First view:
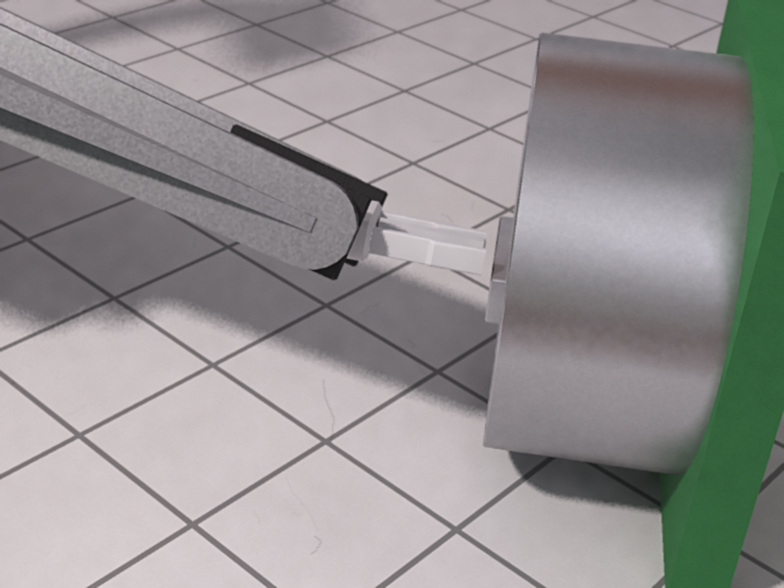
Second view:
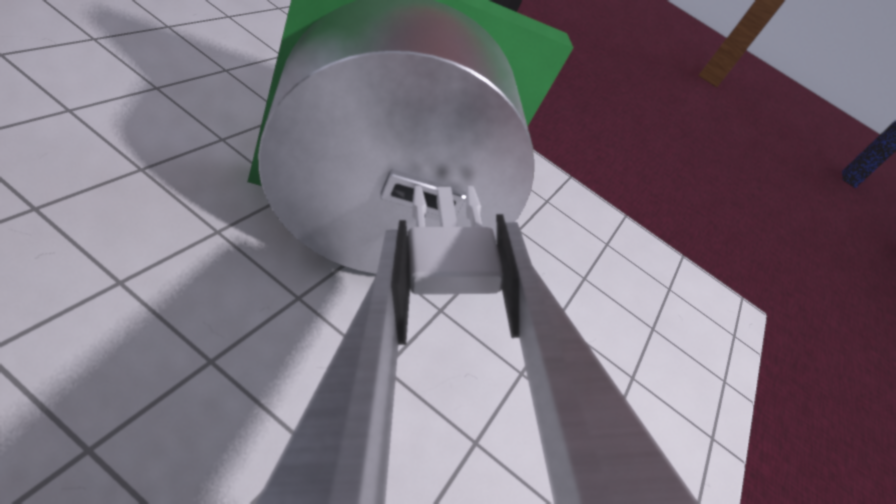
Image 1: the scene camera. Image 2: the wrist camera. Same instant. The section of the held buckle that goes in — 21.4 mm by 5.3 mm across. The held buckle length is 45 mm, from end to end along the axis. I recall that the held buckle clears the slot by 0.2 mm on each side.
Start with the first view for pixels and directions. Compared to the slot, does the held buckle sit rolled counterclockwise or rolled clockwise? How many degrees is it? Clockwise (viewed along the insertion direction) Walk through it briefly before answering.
Across its tip, its midline runs from [481, 265] to [486, 240]
Matched to the slot, that would run from [481, 263] to [486, 241]
So it's rolled about 19° counterclockwise
Answer: 19° counterclockwise
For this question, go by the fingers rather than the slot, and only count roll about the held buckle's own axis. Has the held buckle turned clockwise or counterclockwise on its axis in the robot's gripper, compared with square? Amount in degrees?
7° clockwise
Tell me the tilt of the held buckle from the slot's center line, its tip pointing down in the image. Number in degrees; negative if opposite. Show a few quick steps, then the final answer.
Tip at [483, 252]
20 mm back along its center line: [389, 234]
If it were straight, that would be at [388, 239]
The difference has a component of 5.8 px up in the image
At about 4.8 px/mm, that's 5.8 / 4.8 = 1.2 mm
Its back end leans asin(1.2 / 20) = 3° that way, so its tip points down in the image
Answer: 3
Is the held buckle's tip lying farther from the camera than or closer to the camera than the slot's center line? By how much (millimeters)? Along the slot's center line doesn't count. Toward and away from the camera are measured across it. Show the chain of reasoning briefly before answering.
The first view: tip at [483, 252], slot at [492, 267]
The second view: tip at [443, 192], slot at [423, 198]
Let g be the gap along the axis, d the offset away from the first view's camera, and s the offset downward in the first view
s ≈ -2.8 mm
In the first view it looks 2.2 mm out along the axis: 1.0 g - 0.01 d = 2.2
In the second view it looks 6.6 mm across the axis (right is positive): -0.99 d + 0.15 s = 6.6
Solving: g = 2.1 mm, d = -7.1 mm
Answer: 7.1 mm closer
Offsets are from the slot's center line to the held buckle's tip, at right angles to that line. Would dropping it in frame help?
Yes
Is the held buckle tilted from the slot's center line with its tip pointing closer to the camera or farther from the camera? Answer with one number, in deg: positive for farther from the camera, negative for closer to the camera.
3
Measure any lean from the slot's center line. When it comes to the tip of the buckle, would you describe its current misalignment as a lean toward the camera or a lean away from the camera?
Away
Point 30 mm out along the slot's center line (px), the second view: [425, 261]
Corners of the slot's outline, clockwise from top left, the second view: [395, 182], [457, 201], [450, 213], [389, 195]
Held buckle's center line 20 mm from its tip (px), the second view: [449, 230]
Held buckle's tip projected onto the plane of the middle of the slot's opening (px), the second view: [443, 188]
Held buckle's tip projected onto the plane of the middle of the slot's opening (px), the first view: [494, 254]
